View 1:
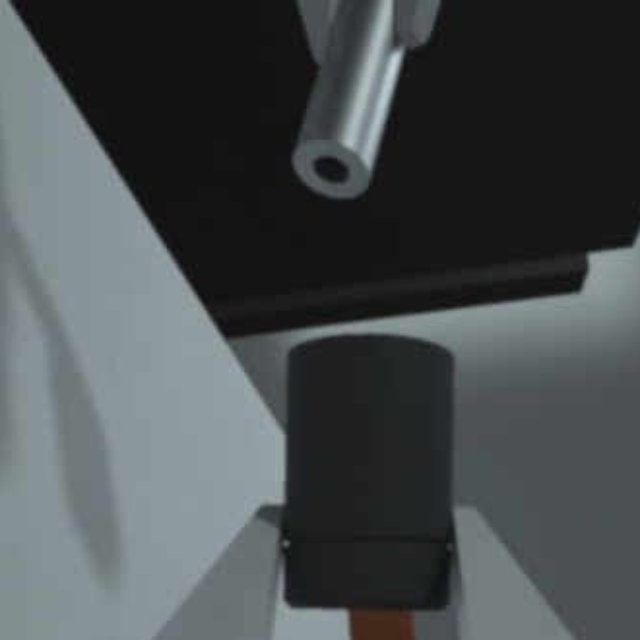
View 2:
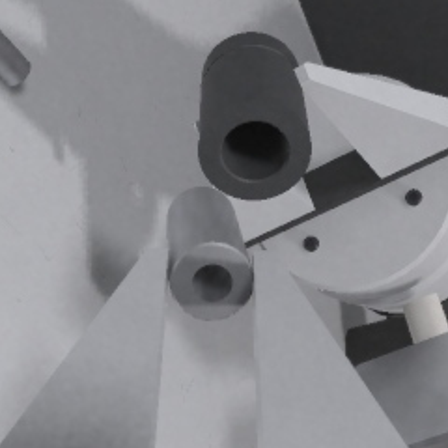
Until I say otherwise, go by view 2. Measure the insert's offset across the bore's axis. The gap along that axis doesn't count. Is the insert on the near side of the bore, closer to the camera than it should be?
Yes
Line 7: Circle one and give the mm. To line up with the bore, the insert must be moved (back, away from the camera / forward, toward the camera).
Back, away from the camera, 4.6 mm
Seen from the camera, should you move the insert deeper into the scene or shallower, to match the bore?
Deeper
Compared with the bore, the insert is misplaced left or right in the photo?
Left
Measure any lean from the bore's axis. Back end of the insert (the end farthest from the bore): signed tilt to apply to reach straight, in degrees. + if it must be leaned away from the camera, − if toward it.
17°
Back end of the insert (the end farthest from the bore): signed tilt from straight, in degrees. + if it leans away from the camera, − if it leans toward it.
-17°
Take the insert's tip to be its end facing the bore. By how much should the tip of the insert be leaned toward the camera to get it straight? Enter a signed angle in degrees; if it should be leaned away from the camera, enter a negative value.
17°
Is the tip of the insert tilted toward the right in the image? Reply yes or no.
no
